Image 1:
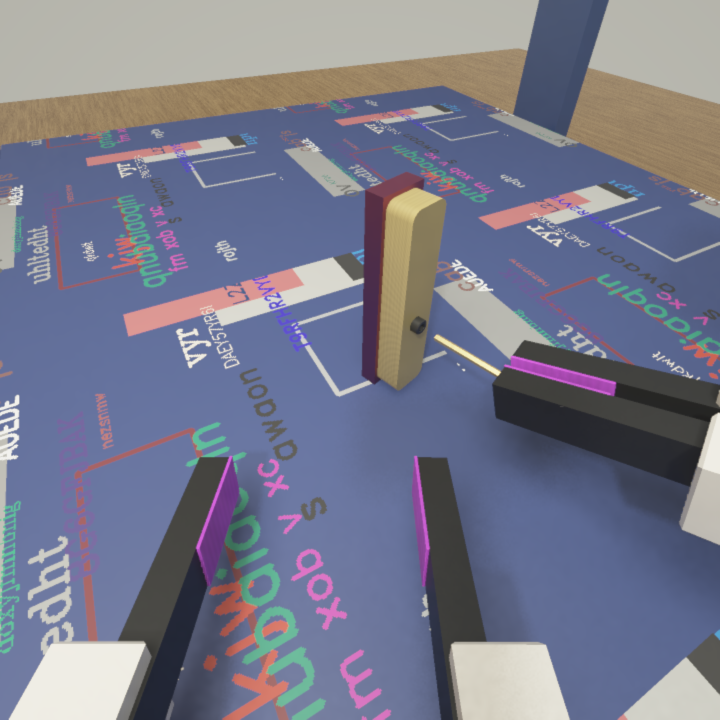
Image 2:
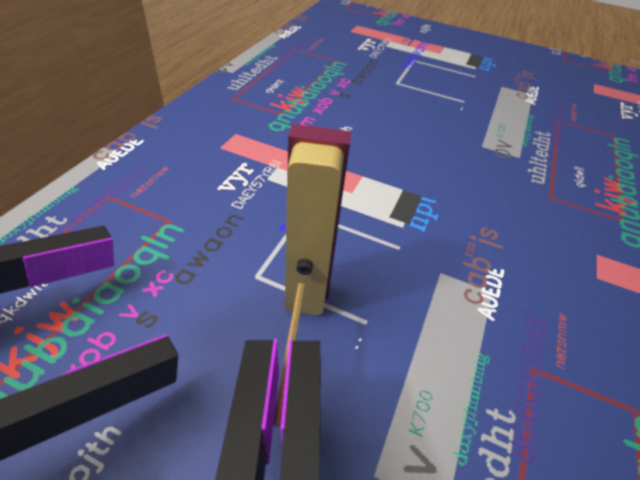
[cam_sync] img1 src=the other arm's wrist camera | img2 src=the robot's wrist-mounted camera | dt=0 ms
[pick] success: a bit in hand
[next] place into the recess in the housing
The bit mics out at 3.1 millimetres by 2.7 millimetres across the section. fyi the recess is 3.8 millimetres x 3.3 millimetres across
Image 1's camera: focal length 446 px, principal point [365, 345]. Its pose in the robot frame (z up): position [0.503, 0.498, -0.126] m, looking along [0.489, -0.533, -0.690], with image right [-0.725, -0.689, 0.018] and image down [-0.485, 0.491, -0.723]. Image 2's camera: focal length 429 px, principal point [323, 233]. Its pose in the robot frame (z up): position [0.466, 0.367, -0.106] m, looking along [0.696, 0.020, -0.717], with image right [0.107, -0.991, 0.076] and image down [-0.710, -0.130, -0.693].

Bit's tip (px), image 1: [435, 337]
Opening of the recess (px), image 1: [422, 327]
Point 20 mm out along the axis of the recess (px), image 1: [461, 350]
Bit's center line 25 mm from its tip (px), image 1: [487, 367]
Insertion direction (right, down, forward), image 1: [-0.72, -0.48, 0.49]
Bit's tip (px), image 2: [301, 284]
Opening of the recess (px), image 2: [304, 270]
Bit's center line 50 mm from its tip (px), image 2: [280, 401]
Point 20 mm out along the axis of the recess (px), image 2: [297, 309]
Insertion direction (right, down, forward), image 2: [0.11, -0.71, 0.70]
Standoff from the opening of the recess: 7.4 mm
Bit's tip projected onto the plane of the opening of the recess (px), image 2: [304, 271]
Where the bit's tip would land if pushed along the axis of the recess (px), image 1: [421, 328]
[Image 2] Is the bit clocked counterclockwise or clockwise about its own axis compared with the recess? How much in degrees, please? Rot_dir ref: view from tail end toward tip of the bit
Can't tell exactly from this view: somewhere between 15° clockwise and 26° counterclockwise. A closer look or another angle would help.
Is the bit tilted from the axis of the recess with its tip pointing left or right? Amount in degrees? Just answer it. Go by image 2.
0°
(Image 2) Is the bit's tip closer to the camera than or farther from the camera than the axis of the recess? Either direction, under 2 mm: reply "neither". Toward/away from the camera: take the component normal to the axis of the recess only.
neither
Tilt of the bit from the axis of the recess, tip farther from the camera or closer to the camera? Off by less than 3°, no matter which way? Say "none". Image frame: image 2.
none
